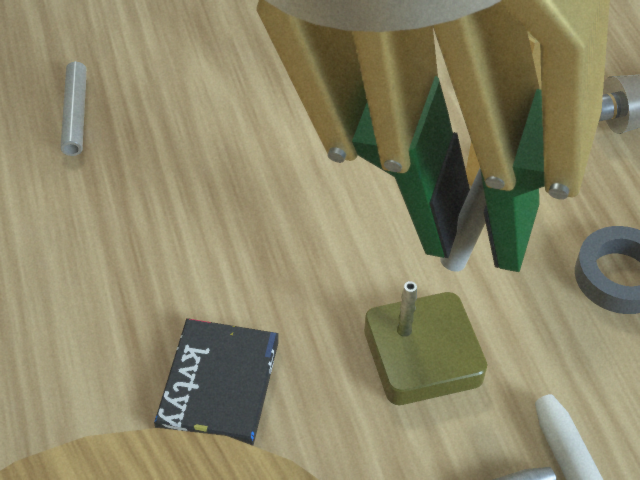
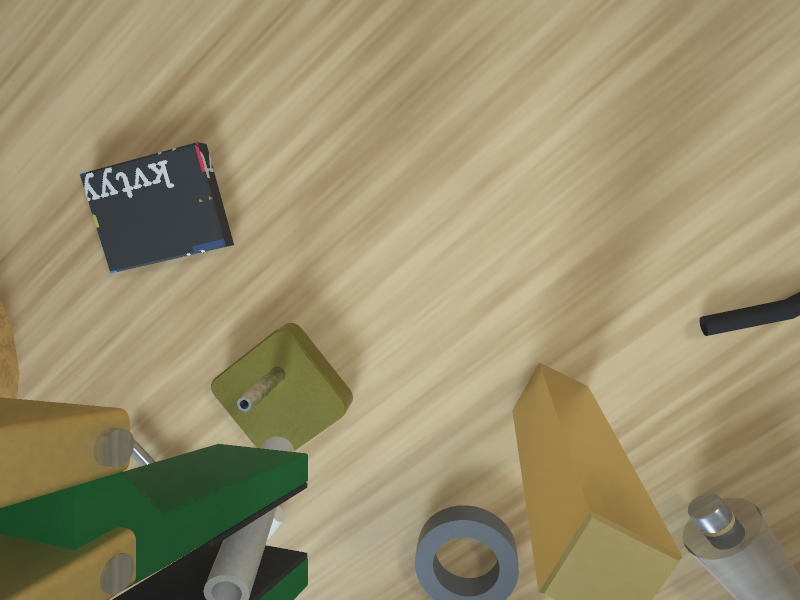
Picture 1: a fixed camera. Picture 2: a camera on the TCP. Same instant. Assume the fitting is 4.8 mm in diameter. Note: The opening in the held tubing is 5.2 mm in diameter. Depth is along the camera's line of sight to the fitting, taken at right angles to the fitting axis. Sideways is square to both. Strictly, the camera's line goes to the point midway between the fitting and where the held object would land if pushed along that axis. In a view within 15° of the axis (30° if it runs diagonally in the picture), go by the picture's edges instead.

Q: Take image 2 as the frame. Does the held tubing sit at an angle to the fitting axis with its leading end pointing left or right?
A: left
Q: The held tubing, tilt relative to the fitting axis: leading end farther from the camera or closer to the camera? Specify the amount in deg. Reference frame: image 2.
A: 1° closer
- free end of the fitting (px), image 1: (410, 286)
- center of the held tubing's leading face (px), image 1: (452, 262)
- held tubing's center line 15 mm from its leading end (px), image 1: (467, 228)
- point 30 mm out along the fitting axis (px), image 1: (419, 222)
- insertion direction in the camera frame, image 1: [-0.02, 0.62, 0.79]
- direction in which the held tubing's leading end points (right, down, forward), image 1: [-0.21, 0.66, 0.73]
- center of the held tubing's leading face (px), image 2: (277, 449)
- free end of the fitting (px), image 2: (244, 404)
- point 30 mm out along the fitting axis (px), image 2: (181, 461)
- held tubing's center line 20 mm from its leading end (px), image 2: (257, 506)
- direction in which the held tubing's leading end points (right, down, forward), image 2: [0.00, -0.33, 0.94]
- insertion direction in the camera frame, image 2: [0.14, -0.19, 0.97]
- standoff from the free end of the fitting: 4.7 mm
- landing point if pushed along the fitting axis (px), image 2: (284, 441)
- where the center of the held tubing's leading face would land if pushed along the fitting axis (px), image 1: (450, 271)
